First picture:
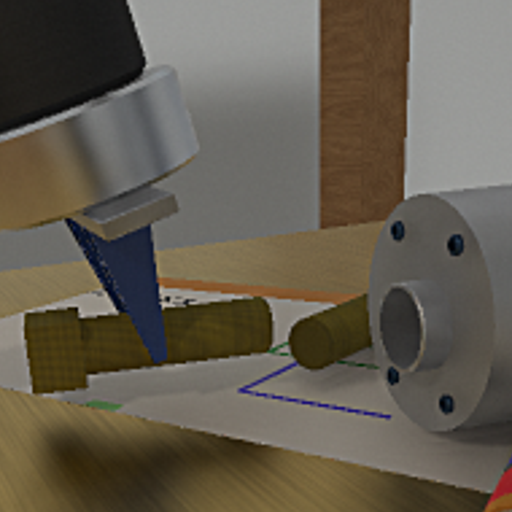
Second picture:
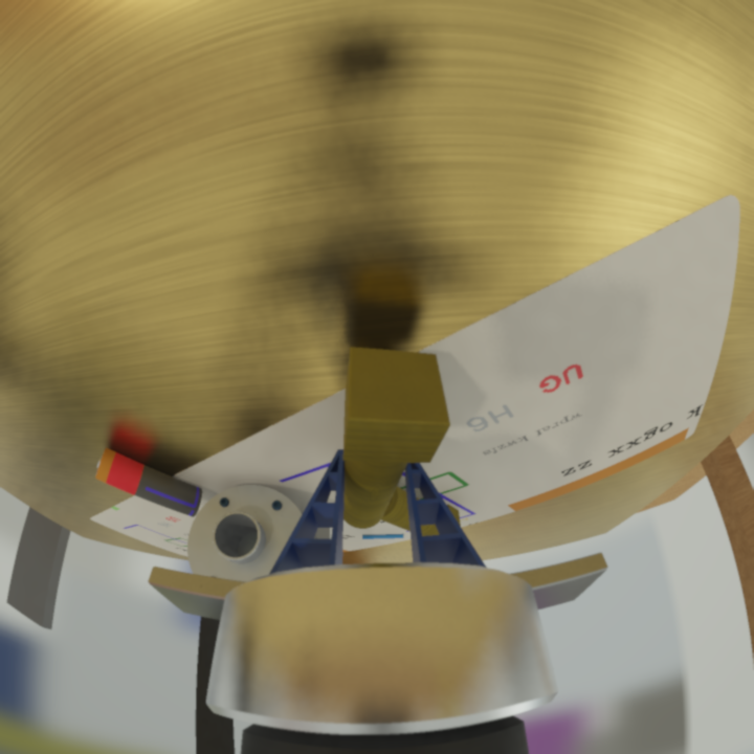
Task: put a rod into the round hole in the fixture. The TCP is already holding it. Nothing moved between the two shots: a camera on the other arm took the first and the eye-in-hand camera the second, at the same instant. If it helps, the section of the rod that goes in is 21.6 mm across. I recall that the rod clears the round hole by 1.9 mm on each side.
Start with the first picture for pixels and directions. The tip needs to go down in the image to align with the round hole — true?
Yes
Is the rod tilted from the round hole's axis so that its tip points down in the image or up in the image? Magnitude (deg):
Down, 1 degree
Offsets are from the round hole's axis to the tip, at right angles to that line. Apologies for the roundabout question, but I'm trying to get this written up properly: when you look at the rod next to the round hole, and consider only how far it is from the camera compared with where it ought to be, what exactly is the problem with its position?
It's too far from the camera
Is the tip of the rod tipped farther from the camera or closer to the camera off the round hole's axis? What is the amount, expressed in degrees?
Closer, 9 degrees
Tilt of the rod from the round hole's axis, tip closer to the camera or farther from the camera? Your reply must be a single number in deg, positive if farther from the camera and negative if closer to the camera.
-9
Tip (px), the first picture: [268, 324]
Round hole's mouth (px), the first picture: [399, 328]
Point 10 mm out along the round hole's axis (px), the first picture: [370, 332]
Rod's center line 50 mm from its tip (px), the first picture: [137, 340]
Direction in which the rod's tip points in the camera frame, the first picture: [0.99, -0.13, 0.05]
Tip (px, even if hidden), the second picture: [361, 508]
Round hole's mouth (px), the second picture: [235, 535]
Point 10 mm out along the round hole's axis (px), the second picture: [228, 529]
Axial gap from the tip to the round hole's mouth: 17 mm
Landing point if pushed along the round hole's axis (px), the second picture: [362, 519]
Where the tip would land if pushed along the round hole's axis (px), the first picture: [309, 318]
